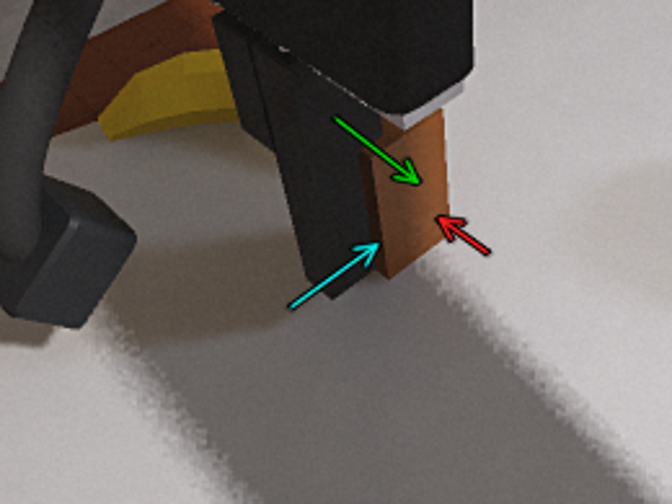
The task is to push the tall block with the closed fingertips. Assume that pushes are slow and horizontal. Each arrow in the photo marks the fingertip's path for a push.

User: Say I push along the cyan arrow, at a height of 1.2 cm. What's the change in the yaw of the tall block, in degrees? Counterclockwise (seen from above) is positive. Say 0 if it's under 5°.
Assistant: 0
